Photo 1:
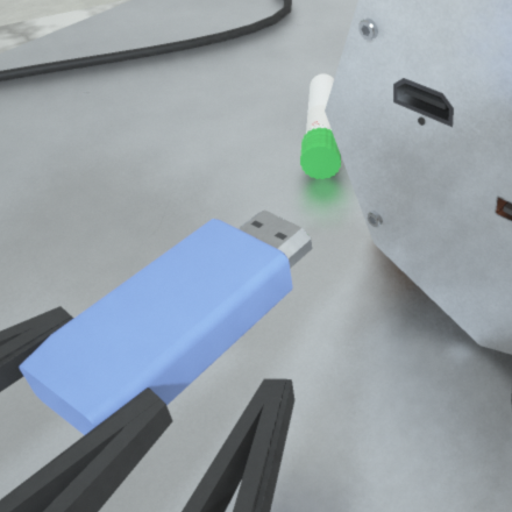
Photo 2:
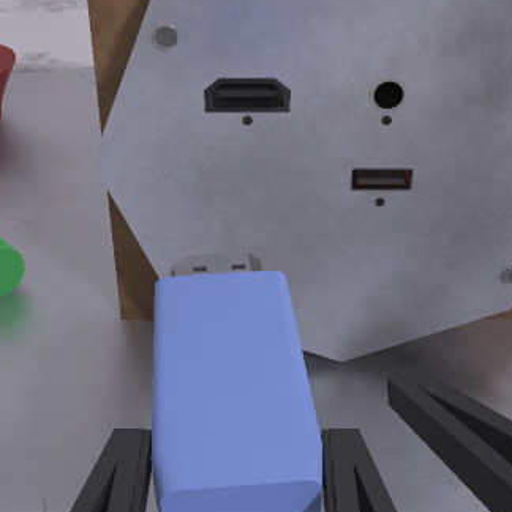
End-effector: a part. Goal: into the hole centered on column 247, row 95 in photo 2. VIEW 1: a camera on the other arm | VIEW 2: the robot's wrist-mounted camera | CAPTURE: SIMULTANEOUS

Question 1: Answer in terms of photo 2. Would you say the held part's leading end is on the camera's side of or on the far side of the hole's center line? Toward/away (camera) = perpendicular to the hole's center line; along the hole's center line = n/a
far side

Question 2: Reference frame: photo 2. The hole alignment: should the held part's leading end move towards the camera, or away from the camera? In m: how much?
0.0135 m towards

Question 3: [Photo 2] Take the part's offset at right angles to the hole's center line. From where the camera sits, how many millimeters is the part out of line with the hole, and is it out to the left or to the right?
3.5 mm, to the left

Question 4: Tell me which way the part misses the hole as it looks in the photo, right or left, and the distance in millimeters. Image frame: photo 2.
Left, 3.5 millimeters

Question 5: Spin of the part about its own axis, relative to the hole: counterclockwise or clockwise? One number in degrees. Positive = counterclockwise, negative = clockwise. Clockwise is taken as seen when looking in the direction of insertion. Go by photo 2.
0
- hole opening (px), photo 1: [422, 100]
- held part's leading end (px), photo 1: [285, 226]
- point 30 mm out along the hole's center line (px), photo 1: [327, 160]
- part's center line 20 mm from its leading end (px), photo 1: [209, 288]
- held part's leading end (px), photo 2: [218, 264]
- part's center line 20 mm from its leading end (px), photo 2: [225, 344]
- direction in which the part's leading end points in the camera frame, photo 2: [-0.10, -0.48, 0.87]
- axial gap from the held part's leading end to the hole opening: 0.0389 m
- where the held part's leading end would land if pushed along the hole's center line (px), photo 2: [226, 155]
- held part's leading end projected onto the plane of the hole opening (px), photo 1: [406, 142]

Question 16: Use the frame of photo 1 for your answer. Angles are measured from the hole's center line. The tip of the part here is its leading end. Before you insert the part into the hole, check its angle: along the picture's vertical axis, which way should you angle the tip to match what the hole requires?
Down
